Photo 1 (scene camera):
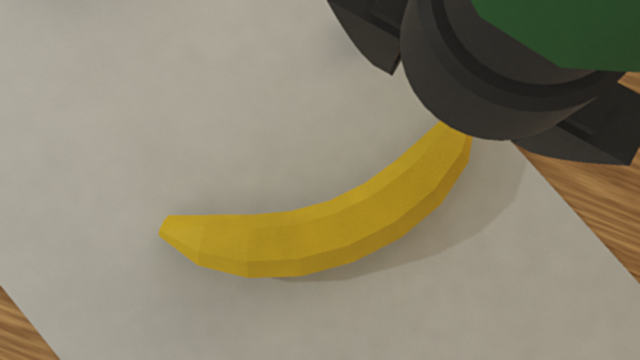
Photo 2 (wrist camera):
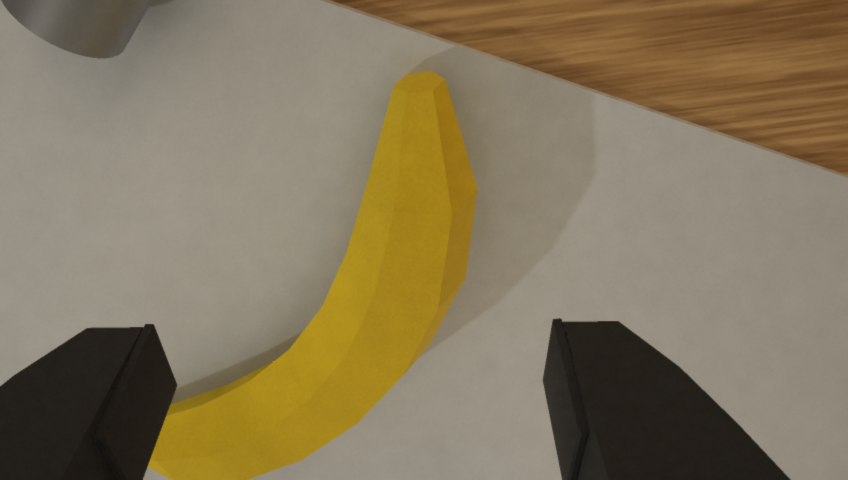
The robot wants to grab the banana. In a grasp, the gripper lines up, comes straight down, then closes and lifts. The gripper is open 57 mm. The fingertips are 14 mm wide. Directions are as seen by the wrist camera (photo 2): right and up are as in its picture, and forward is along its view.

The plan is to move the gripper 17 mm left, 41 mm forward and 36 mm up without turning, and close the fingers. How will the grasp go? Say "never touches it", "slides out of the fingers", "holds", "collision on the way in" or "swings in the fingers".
collision on the way in

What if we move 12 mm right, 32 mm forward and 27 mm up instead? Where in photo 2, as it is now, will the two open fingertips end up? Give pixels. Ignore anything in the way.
(290, 190) and (573, 186)

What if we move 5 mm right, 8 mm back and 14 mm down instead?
(183, 470) and (597, 464)

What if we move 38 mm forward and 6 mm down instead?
(239, 352) and (512, 348)

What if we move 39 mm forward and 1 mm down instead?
(240, 327) and (511, 324)
